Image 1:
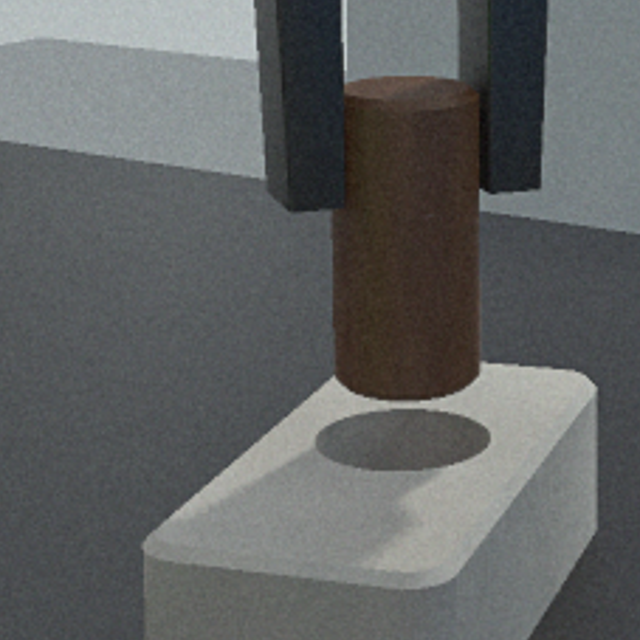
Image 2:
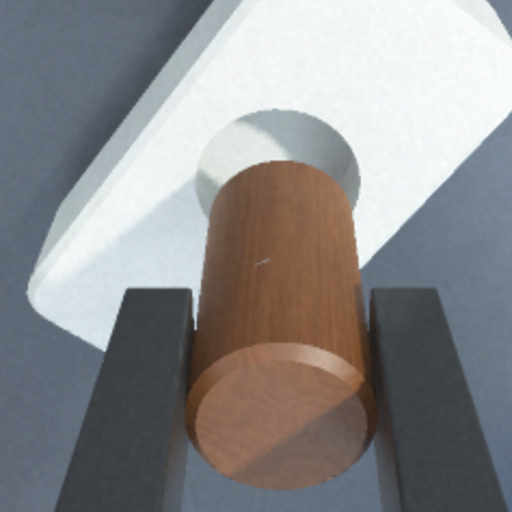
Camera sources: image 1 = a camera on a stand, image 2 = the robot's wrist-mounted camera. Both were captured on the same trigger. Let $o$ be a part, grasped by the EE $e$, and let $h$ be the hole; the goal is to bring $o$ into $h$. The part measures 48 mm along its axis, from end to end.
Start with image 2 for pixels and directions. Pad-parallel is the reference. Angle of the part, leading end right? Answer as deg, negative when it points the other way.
0
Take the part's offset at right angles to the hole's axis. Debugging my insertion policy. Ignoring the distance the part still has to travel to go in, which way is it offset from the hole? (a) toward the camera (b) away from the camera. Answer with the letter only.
b
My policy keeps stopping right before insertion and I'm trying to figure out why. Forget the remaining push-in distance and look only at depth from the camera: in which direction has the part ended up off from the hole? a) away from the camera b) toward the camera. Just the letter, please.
a
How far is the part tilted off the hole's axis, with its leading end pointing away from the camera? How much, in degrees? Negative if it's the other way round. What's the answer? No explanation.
0
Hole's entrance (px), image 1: (402, 438)
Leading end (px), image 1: (407, 380)
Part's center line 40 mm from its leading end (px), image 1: (404, 137)
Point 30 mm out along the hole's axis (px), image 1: (400, 259)
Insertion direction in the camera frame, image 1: [0.00, 0.99, 0.13]
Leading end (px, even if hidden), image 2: (281, 219)
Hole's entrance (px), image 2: (277, 184)
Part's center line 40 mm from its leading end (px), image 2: (281, 383)
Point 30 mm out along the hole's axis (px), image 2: (277, 285)
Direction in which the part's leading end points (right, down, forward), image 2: [0.00, -0.48, 0.88]
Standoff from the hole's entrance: 10.1 mm
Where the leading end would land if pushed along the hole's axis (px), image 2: (281, 189)
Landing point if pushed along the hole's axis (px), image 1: (408, 440)
